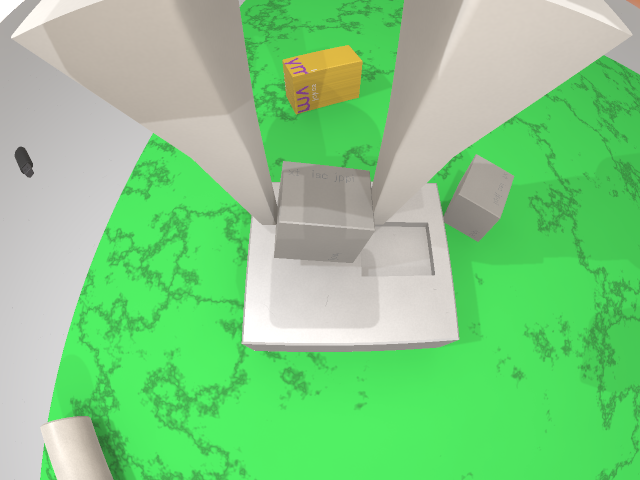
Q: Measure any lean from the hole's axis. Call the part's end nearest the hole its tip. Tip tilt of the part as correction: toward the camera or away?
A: As correction, the tip should be tilted 4.3° away from the camera.
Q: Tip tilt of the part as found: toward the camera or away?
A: As found, the tip is tilted 4.3° toward the camera.
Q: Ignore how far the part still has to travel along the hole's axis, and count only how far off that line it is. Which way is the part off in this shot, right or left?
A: It's off to the left.
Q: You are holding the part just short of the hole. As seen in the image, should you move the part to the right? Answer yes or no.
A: Yes
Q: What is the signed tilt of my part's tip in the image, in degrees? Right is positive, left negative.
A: -9.8°
